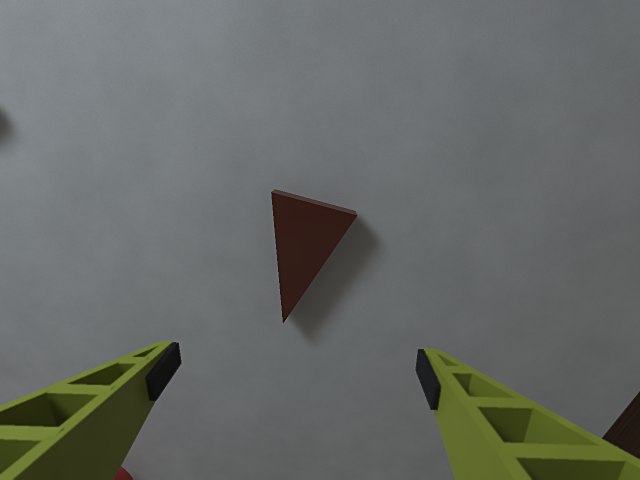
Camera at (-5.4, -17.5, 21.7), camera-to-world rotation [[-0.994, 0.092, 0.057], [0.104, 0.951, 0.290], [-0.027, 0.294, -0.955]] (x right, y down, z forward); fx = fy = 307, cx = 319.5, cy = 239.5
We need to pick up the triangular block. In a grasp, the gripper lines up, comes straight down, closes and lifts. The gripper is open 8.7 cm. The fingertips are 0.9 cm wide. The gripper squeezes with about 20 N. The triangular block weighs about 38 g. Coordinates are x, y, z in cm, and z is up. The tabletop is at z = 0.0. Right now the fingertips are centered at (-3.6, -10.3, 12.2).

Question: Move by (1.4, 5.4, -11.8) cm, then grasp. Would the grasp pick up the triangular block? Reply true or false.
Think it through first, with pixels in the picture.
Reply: Open fingertips: (248, 314) and (358, 317)
Their height above the table: 0.4 cm
Way in: clear.
The fingers overlap it by 1.1 cm from their tips.
Width at the pads: 0.2 cm
Once gripped, the pads press on it about 15° from head-on.
Weight: about 38 g
Center of mass: (303, 244), 6.1 cm horizontally from the middle of where it's gripped
The pads can hold that.
Answer: true

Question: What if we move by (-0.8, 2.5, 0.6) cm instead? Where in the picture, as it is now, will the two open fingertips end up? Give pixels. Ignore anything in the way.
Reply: (210, 418) and (444, 426)

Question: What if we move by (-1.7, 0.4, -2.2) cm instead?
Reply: (243, 326) and (443, 331)

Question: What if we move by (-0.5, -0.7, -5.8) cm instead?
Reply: (234, 272) and (395, 276)
